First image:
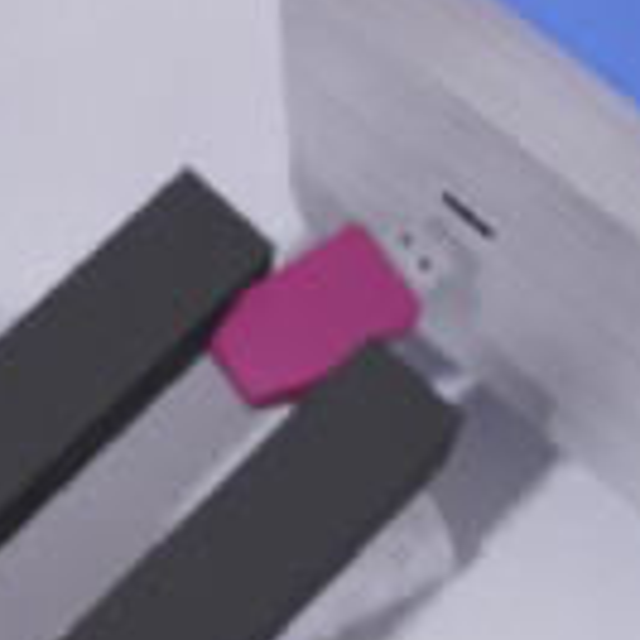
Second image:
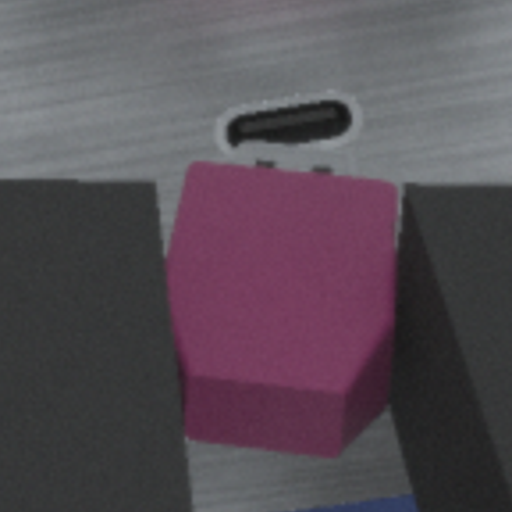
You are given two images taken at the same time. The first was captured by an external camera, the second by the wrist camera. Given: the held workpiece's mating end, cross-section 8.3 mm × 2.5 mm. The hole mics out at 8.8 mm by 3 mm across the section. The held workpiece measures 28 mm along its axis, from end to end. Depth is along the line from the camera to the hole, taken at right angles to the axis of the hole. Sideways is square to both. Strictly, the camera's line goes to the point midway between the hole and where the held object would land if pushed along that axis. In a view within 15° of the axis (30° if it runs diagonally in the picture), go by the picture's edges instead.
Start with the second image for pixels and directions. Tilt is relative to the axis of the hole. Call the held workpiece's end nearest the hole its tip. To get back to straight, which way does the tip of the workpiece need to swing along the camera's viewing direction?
Toward the camera

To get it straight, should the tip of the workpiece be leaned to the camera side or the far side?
Lean it 2° to the camera side.

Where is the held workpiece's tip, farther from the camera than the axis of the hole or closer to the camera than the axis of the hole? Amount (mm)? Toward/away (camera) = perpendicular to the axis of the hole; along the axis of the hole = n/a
0 mm
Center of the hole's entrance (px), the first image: [467, 214]

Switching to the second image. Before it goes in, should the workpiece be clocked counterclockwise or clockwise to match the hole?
counterclockwise

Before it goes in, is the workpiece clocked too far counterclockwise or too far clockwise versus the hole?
clockwise
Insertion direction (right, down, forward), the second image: [0.05, -0.39, 0.92]
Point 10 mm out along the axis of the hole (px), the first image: [404, 269]
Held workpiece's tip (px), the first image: [436, 242]
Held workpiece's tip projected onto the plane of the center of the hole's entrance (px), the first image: [468, 214]
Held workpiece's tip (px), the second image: [295, 160]
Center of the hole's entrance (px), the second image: [288, 126]
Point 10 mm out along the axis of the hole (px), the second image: [298, 201]
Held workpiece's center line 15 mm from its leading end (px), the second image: [280, 281]
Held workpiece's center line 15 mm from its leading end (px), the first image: [330, 311]
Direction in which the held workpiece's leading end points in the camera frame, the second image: [0.18, -0.37, 0.91]
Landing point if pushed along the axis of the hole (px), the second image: [290, 123]
